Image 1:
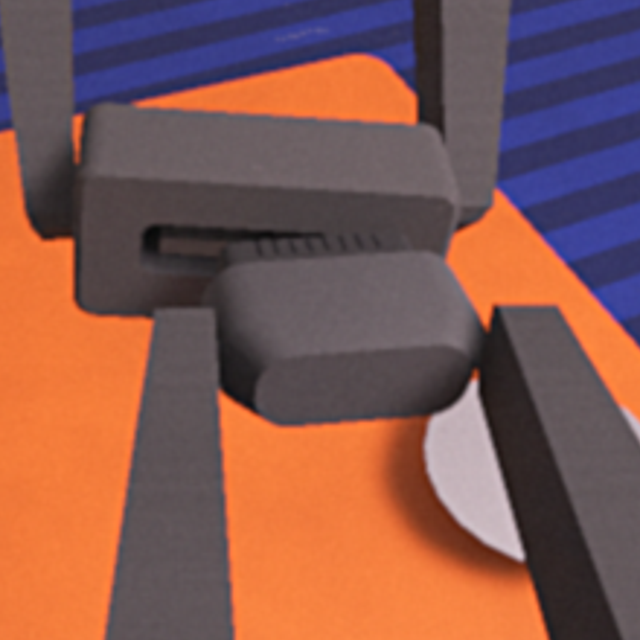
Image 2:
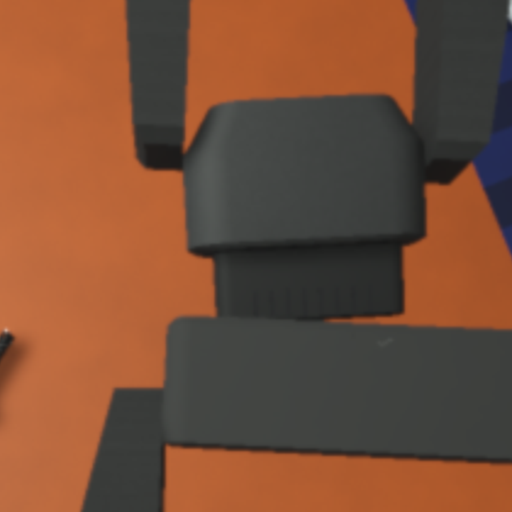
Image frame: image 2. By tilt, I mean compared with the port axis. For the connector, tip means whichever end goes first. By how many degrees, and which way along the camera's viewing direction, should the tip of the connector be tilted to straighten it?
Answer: 7° toward the camera
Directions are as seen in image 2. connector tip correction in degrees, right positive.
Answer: -5
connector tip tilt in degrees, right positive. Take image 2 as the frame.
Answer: 5
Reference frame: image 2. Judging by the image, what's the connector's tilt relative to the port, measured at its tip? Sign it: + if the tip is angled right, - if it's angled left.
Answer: 5°
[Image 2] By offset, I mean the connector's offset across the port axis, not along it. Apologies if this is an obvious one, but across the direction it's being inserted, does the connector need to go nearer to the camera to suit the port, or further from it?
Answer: further
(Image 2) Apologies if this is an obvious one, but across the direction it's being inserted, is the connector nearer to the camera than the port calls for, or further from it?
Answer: nearer
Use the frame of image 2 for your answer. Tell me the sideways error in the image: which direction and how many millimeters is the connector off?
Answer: Left, 10 mm
